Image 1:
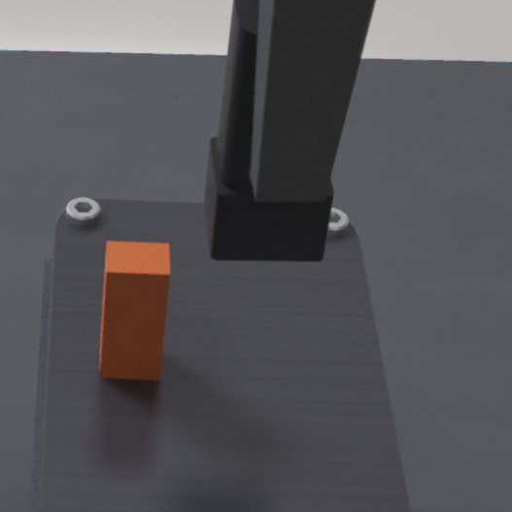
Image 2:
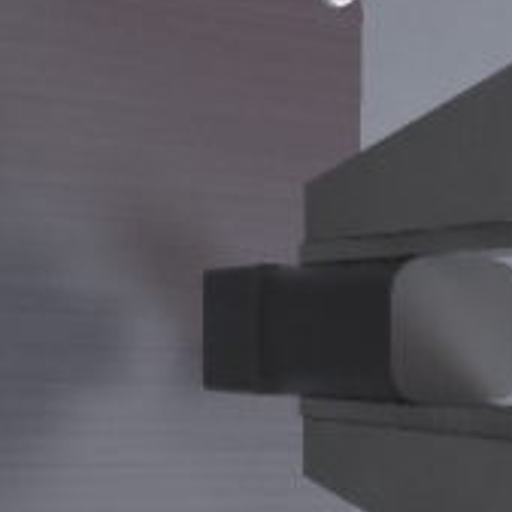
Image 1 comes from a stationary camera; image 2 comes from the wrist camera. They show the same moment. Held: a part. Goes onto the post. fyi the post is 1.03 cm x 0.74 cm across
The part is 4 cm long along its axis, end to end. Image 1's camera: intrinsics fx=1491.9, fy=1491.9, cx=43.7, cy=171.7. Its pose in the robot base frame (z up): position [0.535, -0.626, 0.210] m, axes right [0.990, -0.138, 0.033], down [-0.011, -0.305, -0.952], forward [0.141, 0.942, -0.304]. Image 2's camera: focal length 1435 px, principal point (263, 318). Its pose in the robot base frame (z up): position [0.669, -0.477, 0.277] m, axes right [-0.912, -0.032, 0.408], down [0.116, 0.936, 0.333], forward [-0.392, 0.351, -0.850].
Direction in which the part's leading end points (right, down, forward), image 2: [-0.45, 0.01, 0.89]
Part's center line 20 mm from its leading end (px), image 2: (351, 330)
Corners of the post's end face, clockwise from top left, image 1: (106, 241), (169, 243), (170, 274), (106, 271)
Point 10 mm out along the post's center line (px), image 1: (141, 210)
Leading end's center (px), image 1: (261, 232)

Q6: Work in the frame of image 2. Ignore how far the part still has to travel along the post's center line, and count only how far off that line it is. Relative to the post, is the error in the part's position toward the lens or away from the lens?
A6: Toward the lens

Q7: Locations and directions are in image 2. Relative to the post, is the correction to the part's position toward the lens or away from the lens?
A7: Away from the lens
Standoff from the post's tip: 10.2 mm
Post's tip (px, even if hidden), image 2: (358, 368)
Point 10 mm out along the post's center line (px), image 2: (398, 368)
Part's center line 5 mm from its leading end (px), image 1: (265, 207)
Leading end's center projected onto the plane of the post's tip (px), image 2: (230, 332)
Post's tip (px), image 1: (138, 257)

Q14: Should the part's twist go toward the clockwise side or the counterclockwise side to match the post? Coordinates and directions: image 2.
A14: clockwise
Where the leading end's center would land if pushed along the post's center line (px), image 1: (254, 279)
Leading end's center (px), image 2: (267, 329)

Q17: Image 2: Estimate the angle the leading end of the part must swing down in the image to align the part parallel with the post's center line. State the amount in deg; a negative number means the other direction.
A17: 2

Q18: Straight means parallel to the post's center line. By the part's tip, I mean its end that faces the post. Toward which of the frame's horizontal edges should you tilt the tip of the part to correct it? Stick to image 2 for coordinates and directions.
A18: Toward the bottom edge

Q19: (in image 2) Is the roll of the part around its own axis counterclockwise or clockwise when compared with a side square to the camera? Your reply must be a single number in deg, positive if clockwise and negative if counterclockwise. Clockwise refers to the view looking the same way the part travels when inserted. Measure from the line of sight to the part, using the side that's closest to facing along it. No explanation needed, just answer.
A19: 0
